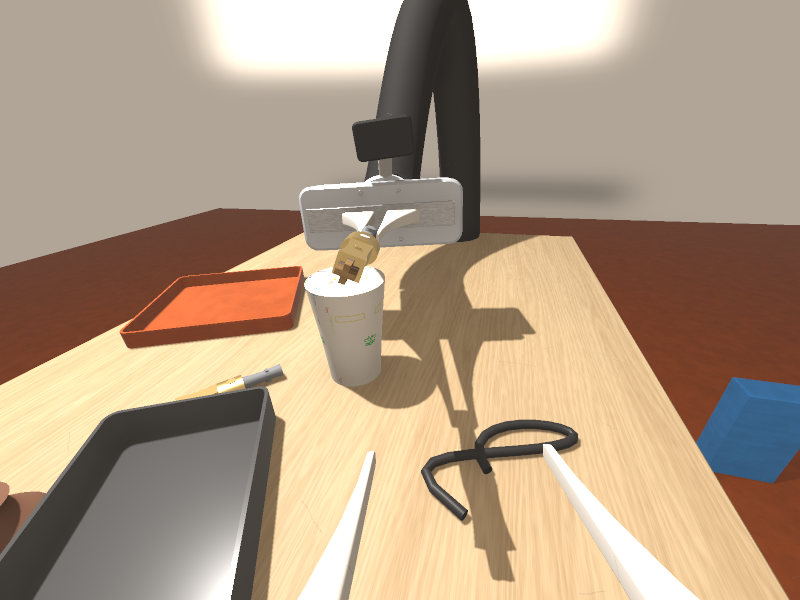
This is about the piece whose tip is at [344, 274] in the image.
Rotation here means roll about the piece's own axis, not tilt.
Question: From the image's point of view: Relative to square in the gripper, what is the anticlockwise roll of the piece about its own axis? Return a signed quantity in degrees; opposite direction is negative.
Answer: -25.1
